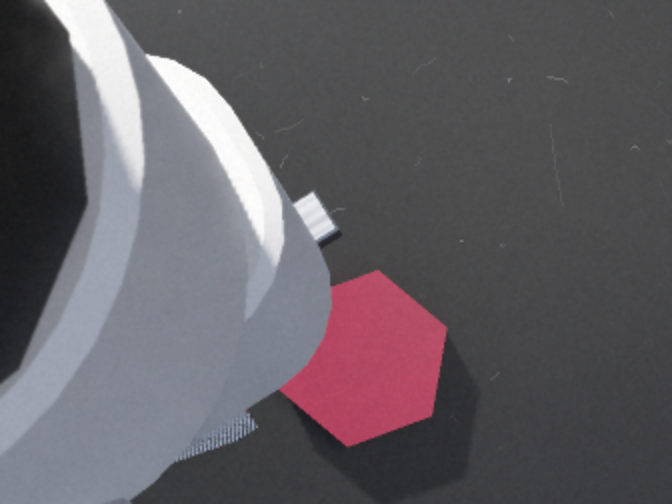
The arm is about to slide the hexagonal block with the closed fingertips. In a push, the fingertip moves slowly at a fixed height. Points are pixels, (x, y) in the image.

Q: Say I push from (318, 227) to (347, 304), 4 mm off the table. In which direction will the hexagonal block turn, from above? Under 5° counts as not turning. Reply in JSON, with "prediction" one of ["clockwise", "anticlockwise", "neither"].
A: {"prediction": "neither"}
